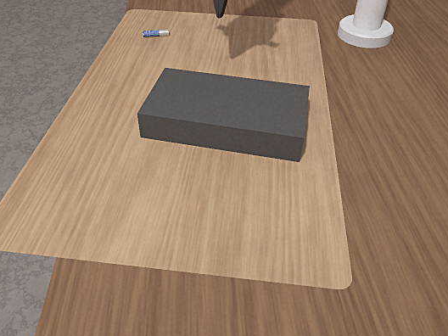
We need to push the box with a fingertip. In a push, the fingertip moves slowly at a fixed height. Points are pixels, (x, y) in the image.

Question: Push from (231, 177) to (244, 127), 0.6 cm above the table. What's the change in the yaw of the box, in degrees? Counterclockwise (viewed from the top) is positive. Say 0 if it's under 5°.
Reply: 15
